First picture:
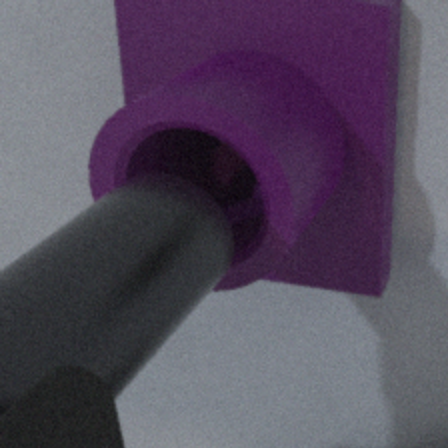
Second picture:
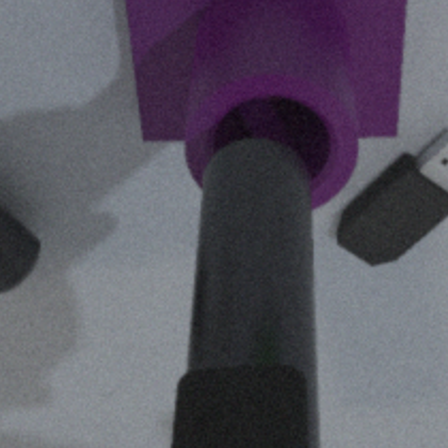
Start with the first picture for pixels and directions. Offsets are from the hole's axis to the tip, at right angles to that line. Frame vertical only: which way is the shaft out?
Toward the bottom

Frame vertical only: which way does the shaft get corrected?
Toward the top

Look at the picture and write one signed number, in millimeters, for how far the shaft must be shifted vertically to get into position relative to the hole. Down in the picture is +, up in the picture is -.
-3 mm
